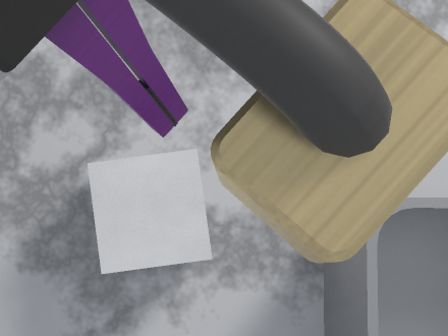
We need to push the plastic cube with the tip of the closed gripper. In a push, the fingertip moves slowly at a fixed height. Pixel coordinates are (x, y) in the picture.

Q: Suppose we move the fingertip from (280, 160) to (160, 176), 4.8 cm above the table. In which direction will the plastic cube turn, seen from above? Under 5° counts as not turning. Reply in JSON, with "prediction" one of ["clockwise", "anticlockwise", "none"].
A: {"prediction": "anticlockwise"}
